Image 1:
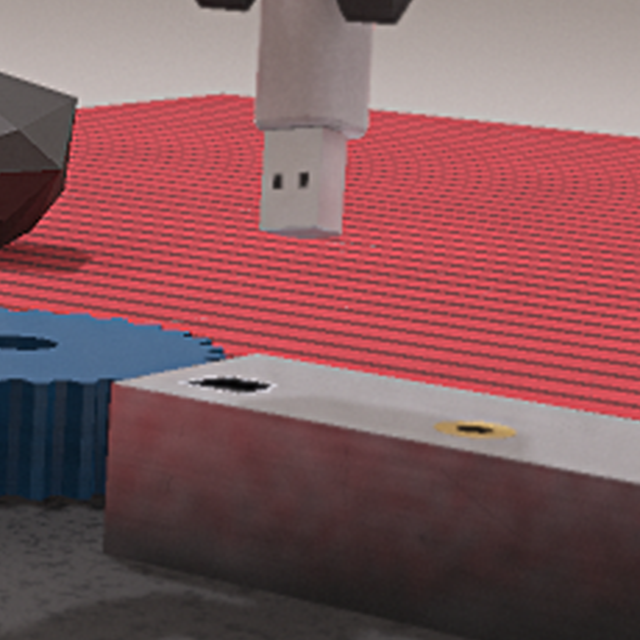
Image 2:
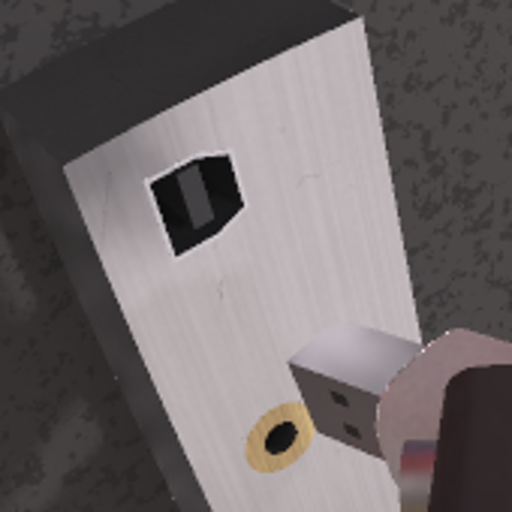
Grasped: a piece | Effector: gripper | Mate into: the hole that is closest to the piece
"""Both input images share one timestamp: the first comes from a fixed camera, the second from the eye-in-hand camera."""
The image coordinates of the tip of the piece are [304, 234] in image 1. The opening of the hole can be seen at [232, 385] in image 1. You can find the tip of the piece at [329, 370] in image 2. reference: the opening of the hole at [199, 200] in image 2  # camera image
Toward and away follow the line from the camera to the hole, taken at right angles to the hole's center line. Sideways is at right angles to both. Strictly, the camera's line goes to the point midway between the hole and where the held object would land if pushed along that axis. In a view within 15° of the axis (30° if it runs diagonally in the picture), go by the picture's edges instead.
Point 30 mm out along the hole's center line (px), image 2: [384, 357]
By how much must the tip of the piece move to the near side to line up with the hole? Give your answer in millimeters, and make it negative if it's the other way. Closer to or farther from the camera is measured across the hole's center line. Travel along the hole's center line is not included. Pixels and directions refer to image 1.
-5
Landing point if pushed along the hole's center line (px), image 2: [222, 272]
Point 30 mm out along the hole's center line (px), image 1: [248, 135]
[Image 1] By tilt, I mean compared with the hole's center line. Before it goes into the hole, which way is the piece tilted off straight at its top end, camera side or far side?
Far side
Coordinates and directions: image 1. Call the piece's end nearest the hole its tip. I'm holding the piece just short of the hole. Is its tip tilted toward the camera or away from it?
Toward the camera.
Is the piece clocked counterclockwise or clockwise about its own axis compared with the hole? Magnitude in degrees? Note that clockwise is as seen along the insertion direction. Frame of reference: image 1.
0.0 deg
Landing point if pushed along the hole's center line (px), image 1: [293, 396]
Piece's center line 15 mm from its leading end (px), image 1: [312, 106]
